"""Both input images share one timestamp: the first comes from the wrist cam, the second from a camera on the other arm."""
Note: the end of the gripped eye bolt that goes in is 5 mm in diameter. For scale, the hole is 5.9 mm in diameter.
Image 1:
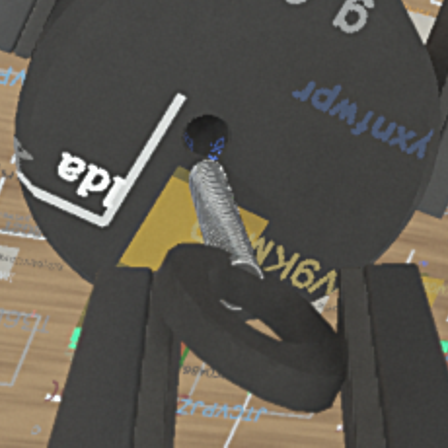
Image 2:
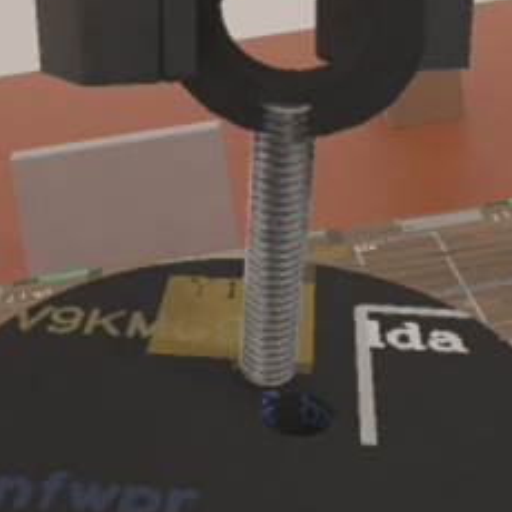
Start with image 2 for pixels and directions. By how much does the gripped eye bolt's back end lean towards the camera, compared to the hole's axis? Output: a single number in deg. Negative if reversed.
16

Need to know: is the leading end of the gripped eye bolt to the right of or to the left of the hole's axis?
Left

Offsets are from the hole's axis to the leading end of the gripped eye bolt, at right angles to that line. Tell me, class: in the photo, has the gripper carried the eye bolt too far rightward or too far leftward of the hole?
It has carried it too far leftward.

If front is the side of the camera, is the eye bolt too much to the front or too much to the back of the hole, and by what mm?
Too much to the back, 4.7 mm.

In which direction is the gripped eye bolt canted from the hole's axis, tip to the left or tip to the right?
Left

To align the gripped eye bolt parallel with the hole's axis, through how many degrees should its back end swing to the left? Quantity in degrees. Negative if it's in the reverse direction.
2
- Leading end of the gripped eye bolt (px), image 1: (206, 178)
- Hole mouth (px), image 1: (206, 136)
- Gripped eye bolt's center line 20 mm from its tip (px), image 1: (228, 248)
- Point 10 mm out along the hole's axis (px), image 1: (208, 186)
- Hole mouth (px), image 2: (296, 410)
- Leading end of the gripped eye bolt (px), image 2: (267, 365)
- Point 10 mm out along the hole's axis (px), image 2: (300, 297)
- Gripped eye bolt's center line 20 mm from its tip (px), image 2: (280, 179)
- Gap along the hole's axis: 1.0 mm
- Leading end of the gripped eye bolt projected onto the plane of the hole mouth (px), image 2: (267, 375)
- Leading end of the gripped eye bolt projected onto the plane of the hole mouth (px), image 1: (206, 173)
